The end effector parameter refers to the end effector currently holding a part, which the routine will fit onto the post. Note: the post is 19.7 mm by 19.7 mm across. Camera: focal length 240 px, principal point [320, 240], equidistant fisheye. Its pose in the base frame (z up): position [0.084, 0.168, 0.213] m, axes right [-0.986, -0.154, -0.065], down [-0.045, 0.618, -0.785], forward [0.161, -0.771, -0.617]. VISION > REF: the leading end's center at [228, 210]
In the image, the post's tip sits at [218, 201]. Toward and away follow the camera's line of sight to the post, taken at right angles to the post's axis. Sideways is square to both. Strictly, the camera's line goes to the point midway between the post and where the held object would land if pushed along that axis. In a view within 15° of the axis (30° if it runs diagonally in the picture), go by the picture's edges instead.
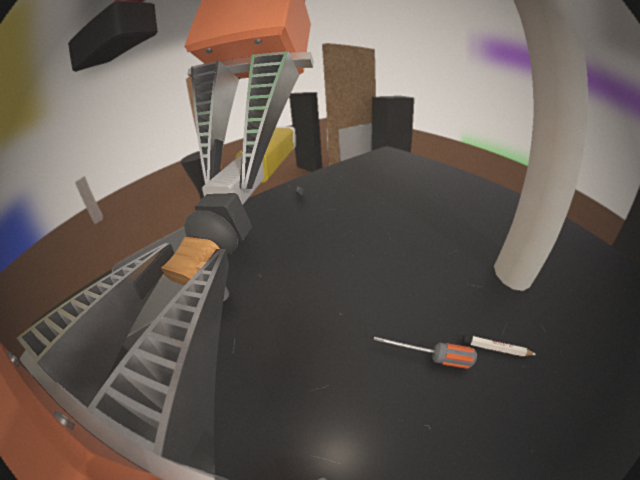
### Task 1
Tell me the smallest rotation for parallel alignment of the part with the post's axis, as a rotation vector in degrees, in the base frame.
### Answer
[8, 0, 9]

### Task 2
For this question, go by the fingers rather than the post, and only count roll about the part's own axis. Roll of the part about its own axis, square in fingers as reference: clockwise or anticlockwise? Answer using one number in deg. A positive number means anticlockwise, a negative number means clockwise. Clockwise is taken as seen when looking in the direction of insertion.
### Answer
11

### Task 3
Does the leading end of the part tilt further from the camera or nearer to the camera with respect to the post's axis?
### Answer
nearer

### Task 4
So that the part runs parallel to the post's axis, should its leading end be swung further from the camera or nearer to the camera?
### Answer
further

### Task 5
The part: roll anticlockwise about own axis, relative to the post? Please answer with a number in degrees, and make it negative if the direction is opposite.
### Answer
10

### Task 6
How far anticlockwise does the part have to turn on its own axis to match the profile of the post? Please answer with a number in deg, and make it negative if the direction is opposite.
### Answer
-10

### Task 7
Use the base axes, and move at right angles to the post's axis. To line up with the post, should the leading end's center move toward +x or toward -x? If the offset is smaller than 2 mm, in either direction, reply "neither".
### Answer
+x

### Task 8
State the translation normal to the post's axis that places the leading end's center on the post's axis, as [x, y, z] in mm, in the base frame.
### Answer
[11.1, 0.0, 1.7]
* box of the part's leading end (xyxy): [205, 192, 253, 227]
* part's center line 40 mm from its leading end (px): [186, 265]
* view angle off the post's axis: 43°
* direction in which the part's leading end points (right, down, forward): [0.29, -0.70, 0.65]
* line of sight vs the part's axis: 55°
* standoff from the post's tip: 8.0 mm
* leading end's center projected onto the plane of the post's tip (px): [235, 203]
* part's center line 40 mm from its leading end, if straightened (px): [191, 259]
